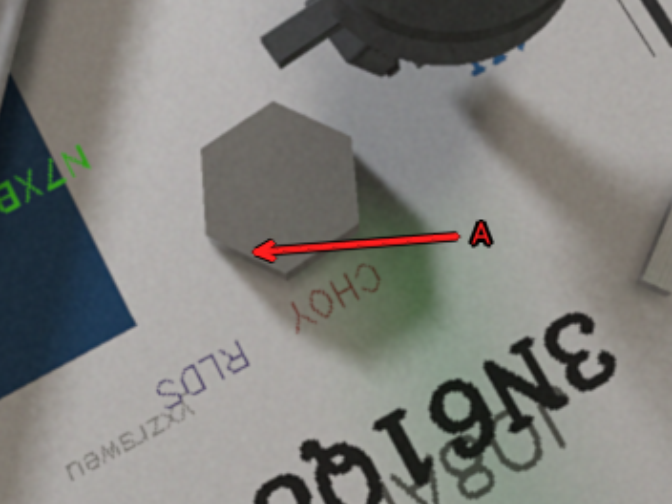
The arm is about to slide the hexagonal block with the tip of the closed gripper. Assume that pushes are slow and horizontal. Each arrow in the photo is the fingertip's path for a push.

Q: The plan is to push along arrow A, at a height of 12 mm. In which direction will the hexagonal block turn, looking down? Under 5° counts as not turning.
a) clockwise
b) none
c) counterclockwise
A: a

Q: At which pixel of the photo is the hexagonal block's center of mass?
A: [280, 191]

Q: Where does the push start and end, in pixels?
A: From [455, 236] to [256, 252]
